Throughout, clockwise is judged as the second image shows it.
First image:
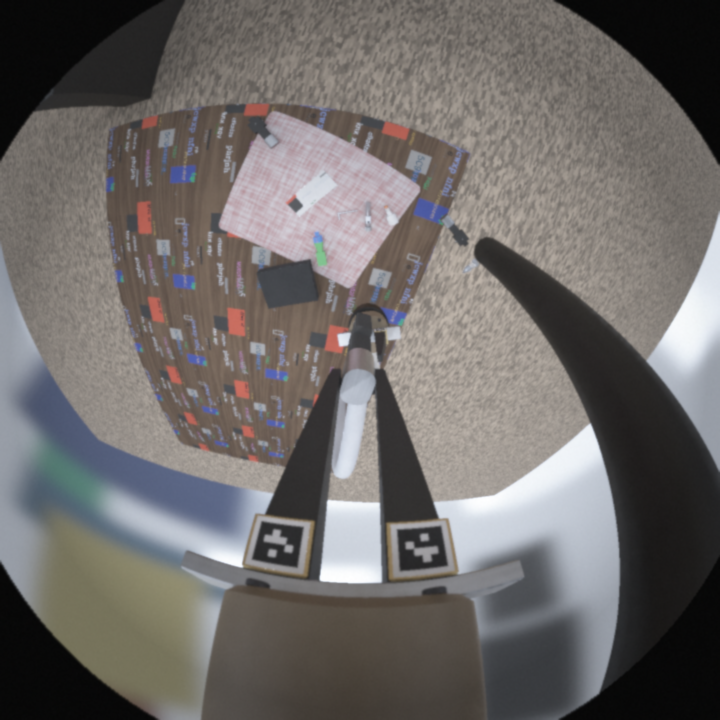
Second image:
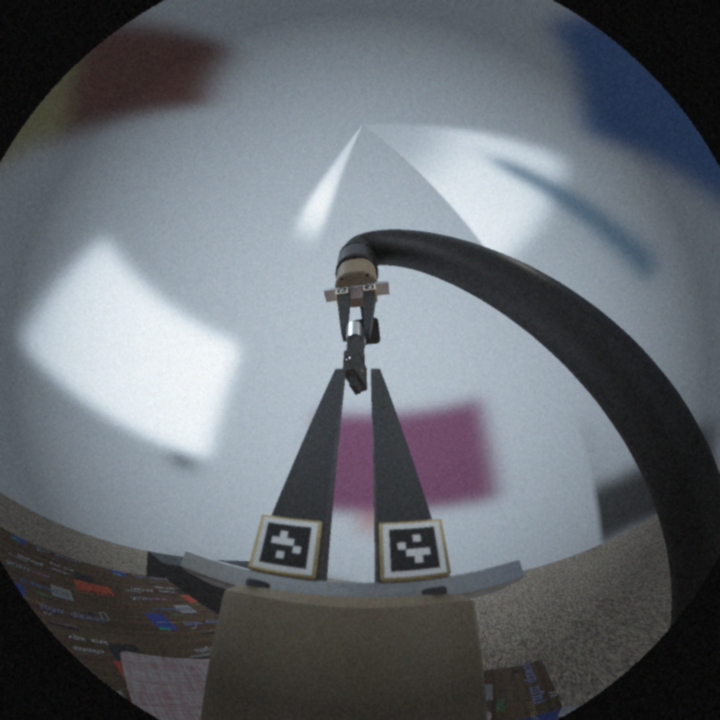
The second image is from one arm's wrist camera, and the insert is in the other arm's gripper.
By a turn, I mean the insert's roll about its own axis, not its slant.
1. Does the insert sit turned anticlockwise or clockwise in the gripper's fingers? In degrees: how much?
anticlockwise, 15.9 deg
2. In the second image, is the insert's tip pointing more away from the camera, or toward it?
toward
